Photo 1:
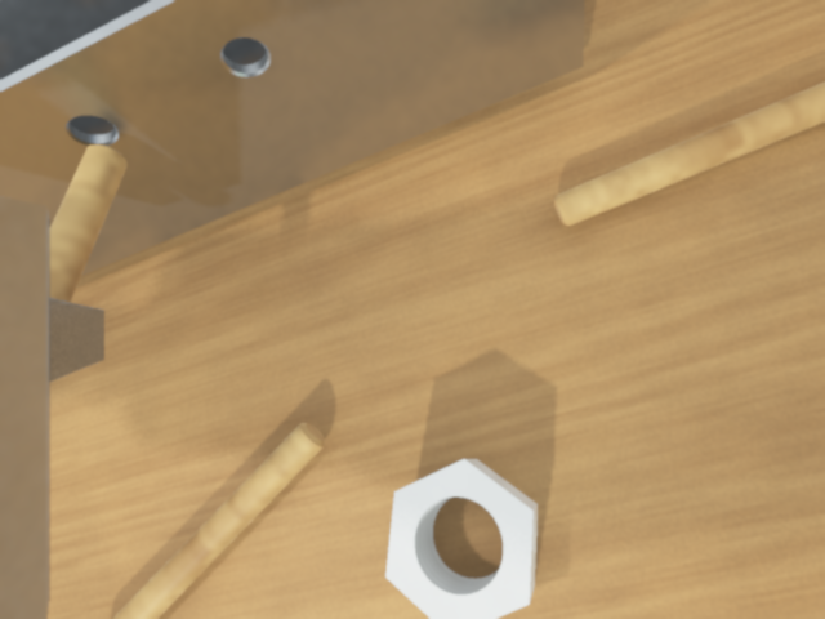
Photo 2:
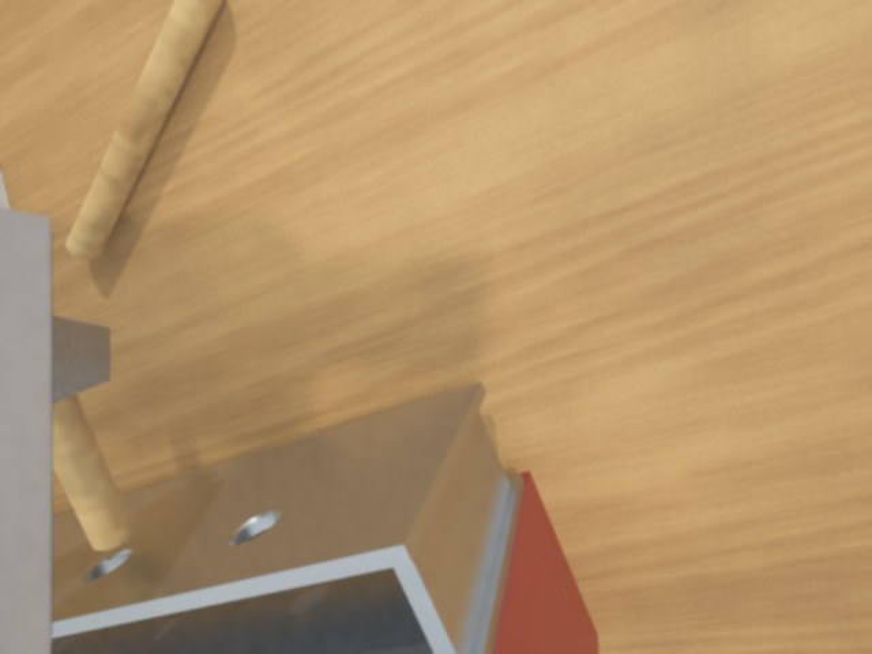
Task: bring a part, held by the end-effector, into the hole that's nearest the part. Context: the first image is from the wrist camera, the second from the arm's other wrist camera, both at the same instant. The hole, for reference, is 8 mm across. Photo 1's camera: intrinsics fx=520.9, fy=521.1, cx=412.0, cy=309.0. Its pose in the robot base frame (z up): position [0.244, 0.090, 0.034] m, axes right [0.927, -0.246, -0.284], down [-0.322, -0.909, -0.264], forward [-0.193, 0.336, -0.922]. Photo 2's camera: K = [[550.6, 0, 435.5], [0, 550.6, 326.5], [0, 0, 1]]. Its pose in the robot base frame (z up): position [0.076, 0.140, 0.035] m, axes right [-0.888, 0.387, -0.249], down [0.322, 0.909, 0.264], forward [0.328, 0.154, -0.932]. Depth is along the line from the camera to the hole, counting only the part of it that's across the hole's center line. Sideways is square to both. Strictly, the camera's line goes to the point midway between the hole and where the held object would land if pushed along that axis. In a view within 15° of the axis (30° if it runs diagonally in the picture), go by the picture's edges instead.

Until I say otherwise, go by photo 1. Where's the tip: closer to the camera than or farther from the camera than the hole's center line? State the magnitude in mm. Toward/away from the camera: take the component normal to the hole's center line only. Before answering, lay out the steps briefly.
Photo 1: tip at [109, 153], hole at [92, 131]
Photo 2: tip at [115, 539], hole at [107, 565]
Let g be the gap along the axis, d the offset away from photo 1's camera, and s the offset to the right in photo 1
s ≈ 2.6 mm
In photo 1 it looks 3.9 mm out along the axis: 0.76 g + 0.65 d - 0.01 s = 3.9
In photo 2 it looks 3.0 mm across the axis (right is positive): 0.98 d + 0.18 s = 3.0
Solving: g = 3.0 mm, d = 2.6 mm
So: 2.6 mm farther
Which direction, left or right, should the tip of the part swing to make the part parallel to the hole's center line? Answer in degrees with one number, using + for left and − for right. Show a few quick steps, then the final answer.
Tip at [109, 153]
20 mm back along its center line: [71, 238]
If it were straight, that would be at [114, 239]
The difference has a component of 42.9 px left
At about 6.26 px/mm, that's 42.9 / 6.26 = 6.9 mm
Its back end leans asin(6.9 / 20) = 20° that way, so its tip points right
So: 20
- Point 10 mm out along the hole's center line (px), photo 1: [95, 173]
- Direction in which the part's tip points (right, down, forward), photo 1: [0.11, -0.91, 0.40]
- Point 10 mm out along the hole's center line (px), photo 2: [81, 519]
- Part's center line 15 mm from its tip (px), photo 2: [86, 476]
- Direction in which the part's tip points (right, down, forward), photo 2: [0.11, 0.91, 0.40]
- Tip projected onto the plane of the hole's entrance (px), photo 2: [122, 552]
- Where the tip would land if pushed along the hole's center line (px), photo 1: [108, 141]
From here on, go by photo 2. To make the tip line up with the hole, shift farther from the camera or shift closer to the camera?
Closer
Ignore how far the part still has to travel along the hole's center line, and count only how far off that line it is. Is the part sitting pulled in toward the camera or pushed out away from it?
Pushed out away from the camera, 2.1 mm.
